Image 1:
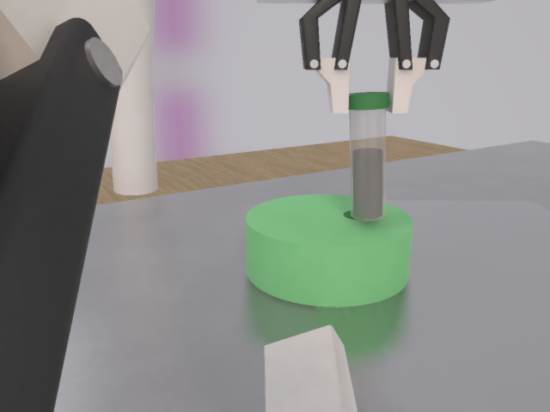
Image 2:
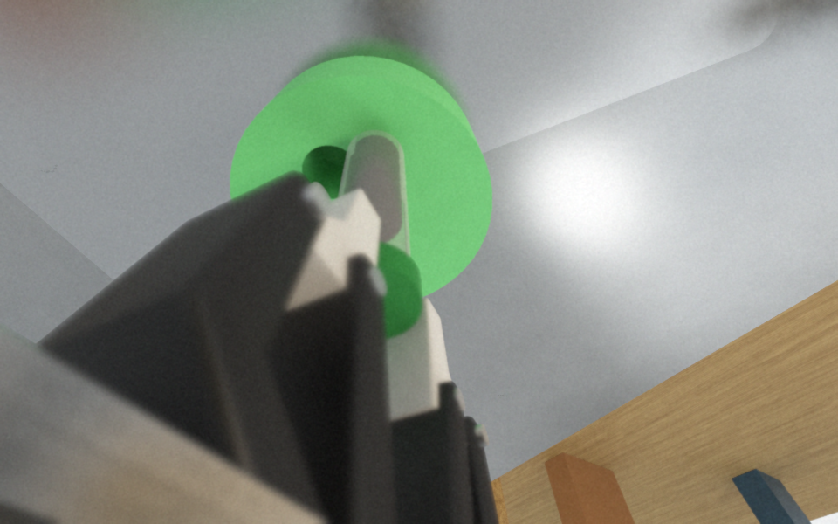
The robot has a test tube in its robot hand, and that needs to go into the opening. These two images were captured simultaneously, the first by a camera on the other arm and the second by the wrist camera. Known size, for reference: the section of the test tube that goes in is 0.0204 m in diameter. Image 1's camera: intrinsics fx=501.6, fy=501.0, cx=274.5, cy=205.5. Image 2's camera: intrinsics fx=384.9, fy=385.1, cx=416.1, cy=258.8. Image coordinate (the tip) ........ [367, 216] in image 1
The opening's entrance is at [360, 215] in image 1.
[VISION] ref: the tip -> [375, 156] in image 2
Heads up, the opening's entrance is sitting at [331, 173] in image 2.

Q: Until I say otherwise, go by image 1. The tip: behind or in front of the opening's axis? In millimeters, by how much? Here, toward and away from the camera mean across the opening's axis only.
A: 19.3 mm in front
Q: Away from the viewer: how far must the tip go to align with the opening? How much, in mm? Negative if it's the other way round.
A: 19.3
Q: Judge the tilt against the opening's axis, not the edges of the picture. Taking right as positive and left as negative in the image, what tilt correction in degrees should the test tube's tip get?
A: -3°
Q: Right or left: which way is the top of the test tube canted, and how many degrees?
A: Left, 3 degrees
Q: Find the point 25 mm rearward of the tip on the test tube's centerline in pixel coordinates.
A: [367, 176]
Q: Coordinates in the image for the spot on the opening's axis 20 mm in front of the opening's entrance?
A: [362, 185]
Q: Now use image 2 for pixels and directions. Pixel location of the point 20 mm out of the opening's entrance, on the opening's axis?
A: [322, 198]
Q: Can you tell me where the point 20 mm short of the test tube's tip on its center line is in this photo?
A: [373, 184]
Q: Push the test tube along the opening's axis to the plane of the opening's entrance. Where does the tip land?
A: [376, 150]
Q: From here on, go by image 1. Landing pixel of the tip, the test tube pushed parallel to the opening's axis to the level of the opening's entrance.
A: [367, 225]
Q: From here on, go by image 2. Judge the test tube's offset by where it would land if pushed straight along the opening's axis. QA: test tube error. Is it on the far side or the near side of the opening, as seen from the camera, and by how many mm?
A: Near side, 14.0 mm
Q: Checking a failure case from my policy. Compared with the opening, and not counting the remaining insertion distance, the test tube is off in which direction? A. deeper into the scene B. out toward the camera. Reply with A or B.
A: B
